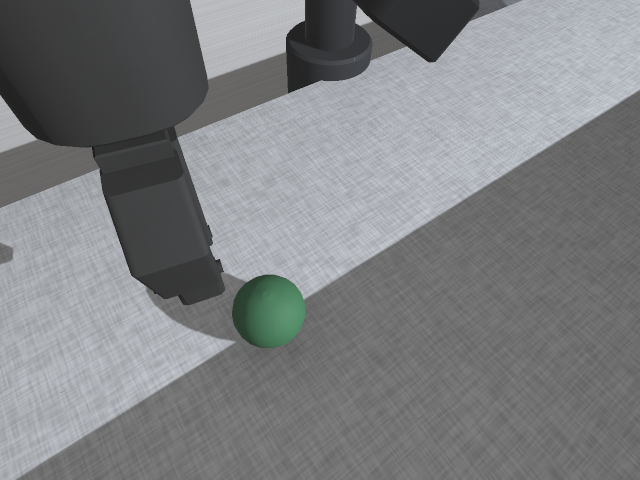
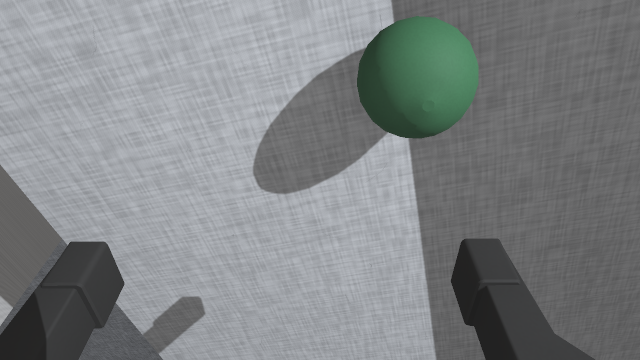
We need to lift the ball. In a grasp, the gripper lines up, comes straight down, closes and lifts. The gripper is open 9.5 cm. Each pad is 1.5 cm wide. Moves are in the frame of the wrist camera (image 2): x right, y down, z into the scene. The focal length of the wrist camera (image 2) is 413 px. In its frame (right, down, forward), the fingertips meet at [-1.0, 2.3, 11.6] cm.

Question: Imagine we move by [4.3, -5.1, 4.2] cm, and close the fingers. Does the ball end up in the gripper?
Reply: Yes

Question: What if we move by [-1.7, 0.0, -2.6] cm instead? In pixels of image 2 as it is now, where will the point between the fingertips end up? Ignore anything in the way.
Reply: [199, 285]

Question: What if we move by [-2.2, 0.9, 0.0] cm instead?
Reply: [208, 294]
